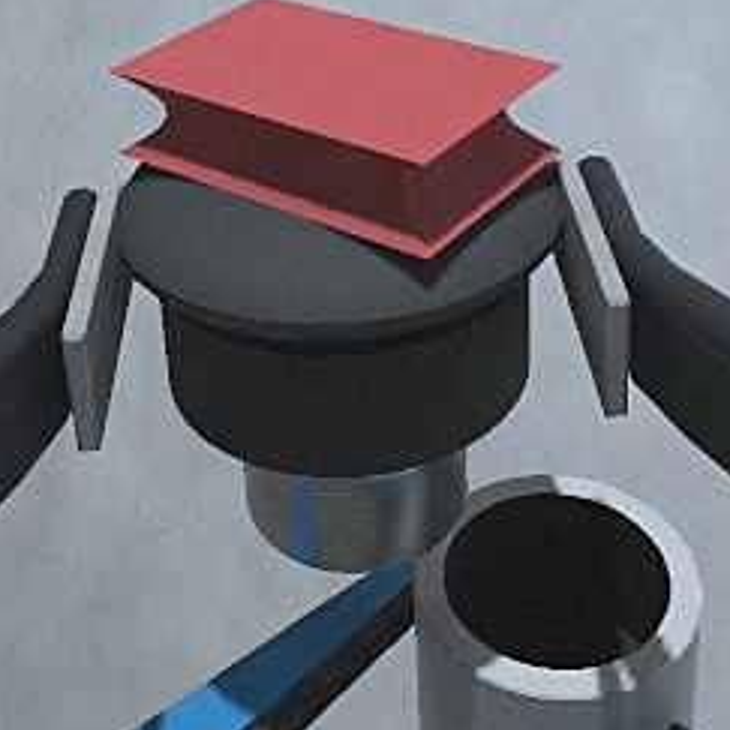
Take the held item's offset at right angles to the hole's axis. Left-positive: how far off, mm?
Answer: 25 mm
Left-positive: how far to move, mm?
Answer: -25 mm
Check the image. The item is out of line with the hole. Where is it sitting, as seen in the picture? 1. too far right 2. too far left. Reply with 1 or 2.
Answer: 2
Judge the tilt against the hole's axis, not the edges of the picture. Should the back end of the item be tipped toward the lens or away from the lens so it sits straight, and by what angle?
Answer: Toward the lens, 3°
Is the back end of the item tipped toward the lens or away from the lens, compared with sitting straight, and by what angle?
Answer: Away from the lens, 3°
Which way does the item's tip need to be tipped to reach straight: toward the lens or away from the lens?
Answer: Away from the lens, by 3°.
